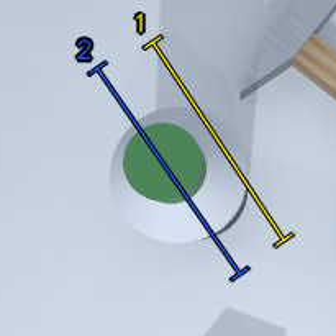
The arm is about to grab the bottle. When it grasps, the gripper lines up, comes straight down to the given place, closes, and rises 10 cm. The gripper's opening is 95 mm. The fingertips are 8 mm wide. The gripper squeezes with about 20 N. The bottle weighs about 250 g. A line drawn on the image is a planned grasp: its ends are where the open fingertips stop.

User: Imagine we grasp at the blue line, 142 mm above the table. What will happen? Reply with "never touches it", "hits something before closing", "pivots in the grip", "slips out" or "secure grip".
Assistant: secure grip
